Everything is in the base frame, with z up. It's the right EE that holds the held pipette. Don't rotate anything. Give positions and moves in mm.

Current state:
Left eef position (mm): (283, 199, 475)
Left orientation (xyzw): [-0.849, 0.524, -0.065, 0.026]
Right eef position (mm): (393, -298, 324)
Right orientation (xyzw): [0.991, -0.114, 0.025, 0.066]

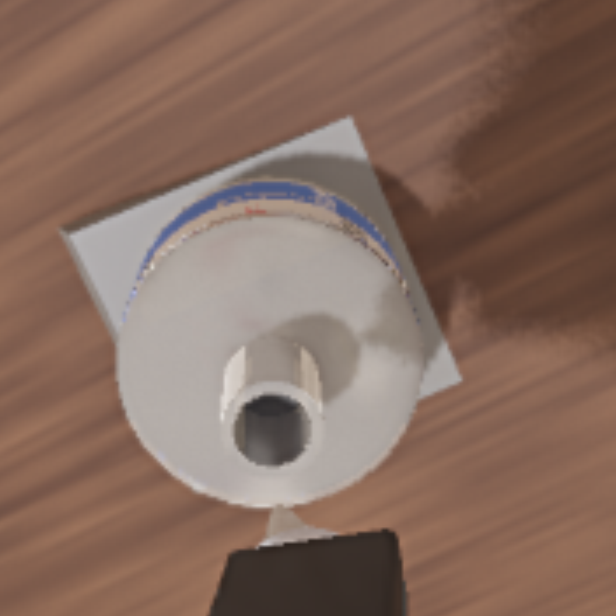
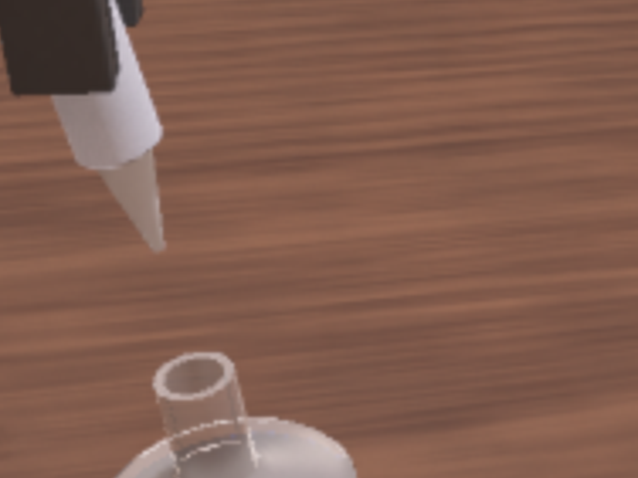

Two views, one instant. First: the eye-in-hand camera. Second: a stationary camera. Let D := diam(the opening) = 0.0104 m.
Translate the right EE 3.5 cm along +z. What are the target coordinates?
(393, -298, 359)
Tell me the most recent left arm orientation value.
[-0.849, 0.524, -0.065, 0.026]
